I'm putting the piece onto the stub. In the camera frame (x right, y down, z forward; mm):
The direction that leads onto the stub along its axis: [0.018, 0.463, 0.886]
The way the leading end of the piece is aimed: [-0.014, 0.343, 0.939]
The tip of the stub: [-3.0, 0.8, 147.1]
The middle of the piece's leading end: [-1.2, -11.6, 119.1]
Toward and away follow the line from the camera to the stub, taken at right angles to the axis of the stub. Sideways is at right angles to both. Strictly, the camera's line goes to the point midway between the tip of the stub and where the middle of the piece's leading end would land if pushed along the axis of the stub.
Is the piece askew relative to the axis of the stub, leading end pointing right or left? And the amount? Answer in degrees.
1.4° left
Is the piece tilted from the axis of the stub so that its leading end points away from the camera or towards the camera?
away
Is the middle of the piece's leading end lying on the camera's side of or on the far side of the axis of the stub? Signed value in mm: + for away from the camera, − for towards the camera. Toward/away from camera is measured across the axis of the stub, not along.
-2.2
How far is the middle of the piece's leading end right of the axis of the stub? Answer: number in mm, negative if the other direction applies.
+2.3
